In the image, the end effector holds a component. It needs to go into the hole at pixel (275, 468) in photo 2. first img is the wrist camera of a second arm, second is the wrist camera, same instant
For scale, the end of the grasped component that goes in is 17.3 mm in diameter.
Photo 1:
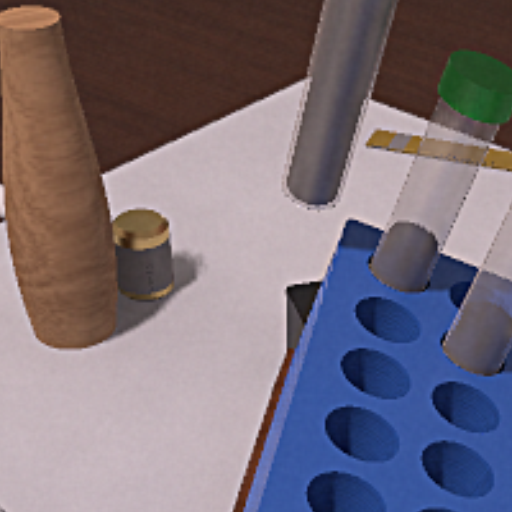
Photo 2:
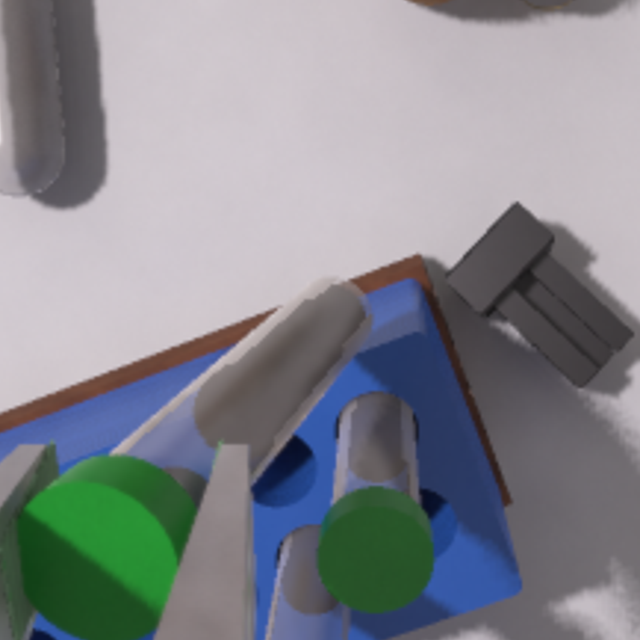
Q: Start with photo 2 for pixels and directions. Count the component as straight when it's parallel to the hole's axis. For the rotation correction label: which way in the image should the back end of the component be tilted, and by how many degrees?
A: Right, 11°
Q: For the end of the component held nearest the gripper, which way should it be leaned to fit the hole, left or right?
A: right
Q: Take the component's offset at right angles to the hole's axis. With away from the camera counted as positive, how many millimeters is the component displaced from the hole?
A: -41.9 mm
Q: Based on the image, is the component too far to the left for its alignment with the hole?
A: No
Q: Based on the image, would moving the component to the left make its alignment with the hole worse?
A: No
